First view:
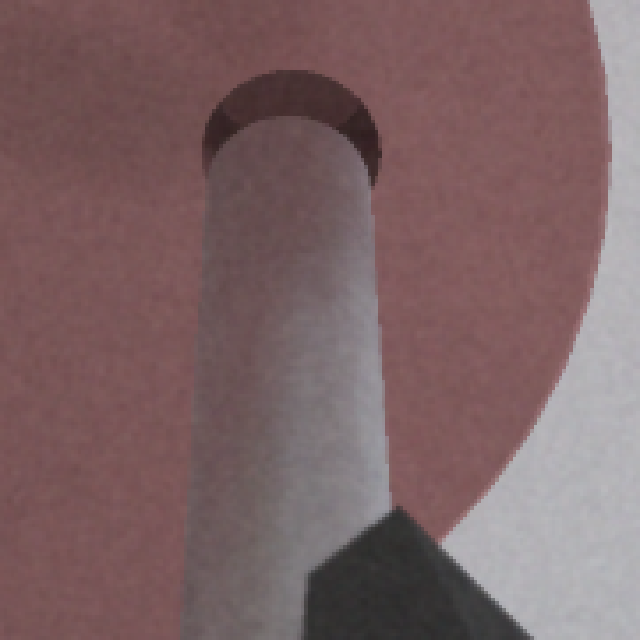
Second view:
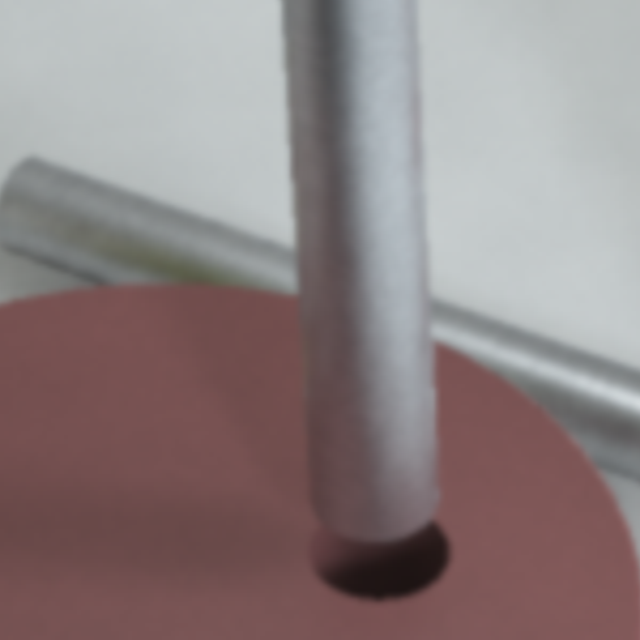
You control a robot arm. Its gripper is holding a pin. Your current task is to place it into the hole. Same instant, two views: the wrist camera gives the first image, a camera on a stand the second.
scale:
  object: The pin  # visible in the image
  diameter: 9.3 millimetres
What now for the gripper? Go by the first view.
It's lined up and straight, so guide it straight in.
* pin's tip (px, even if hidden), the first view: (288, 188)
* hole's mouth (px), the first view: (291, 154)
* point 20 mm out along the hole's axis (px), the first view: (292, 296)
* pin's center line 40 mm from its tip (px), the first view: (289, 518)
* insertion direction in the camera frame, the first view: [0.00, -0.41, 0.91]
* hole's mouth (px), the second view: (379, 551)
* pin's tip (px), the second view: (374, 505)
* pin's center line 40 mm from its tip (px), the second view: (351, 57)
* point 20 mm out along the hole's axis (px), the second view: (368, 337)
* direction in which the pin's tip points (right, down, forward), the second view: [0.10, 0.88, 0.47]
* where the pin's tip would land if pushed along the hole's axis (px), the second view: (376, 554)
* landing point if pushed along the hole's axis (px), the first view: (287, 157)
